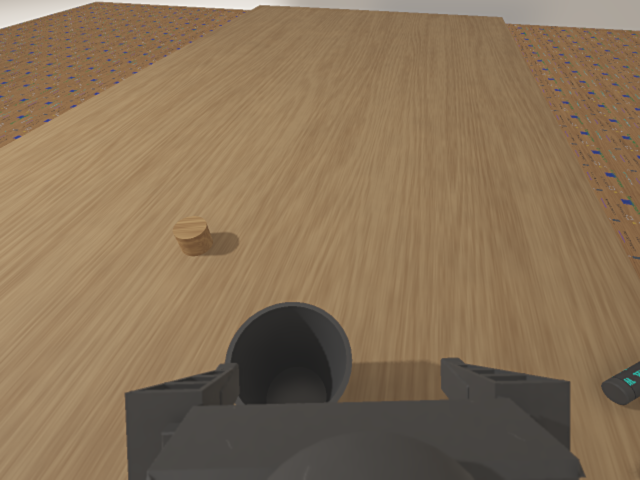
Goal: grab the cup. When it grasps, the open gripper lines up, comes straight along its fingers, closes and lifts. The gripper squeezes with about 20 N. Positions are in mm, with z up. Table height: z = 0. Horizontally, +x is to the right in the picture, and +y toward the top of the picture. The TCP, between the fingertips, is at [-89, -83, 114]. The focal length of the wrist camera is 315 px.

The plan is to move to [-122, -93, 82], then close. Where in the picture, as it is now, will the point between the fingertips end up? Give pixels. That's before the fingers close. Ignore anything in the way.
[278, 416]

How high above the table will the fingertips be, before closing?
82 mm

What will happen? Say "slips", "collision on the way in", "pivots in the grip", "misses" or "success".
slips
